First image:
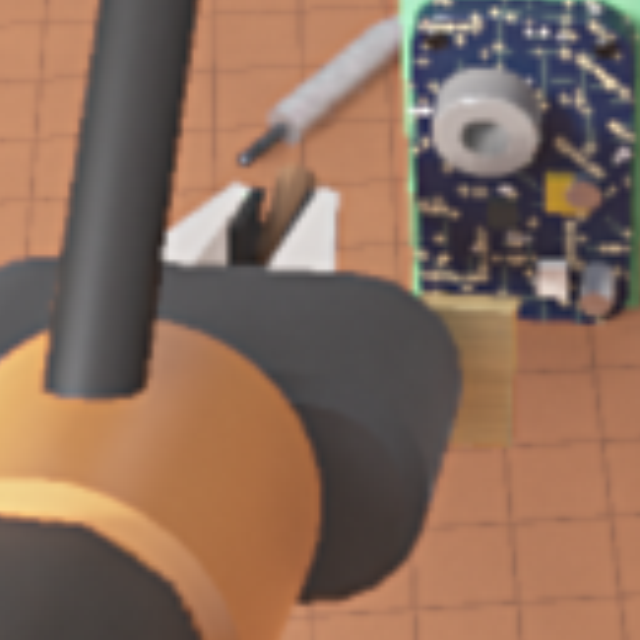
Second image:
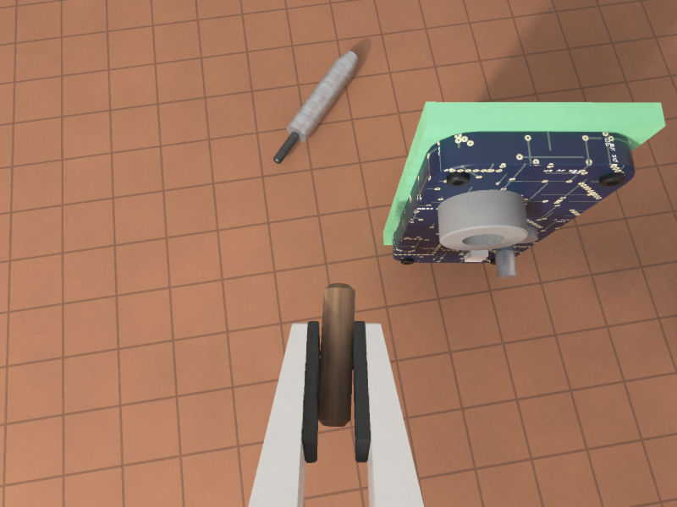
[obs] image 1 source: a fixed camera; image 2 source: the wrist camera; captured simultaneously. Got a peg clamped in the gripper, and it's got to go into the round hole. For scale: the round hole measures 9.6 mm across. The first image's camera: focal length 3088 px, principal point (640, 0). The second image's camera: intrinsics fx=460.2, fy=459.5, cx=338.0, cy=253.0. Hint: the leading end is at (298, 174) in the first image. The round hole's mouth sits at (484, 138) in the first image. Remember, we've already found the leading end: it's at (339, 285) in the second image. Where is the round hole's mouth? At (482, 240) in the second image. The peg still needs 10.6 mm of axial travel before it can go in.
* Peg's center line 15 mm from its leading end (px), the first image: (283, 230)
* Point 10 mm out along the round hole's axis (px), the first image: (479, 174)
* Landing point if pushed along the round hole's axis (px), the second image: (339, 242)
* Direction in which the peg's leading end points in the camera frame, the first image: [0.11, -0.65, 0.76]
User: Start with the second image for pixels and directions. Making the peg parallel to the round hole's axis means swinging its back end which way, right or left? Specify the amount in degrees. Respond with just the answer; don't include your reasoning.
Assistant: 3° right
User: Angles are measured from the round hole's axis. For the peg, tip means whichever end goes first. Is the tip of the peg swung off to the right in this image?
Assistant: Yes.
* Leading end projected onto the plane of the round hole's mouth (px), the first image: (306, 135)
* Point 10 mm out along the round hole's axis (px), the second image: (486, 281)
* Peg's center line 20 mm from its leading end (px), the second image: (335, 372)
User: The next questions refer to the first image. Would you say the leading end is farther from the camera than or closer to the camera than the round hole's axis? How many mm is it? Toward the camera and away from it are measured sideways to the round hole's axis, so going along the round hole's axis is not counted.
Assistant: 7 mm farther
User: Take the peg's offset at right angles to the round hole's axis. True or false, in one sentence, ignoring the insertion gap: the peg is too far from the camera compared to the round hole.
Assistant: True, it is too far from the camera.
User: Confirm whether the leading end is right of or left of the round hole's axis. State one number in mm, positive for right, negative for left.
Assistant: -33
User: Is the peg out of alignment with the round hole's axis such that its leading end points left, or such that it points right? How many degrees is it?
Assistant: 3° right
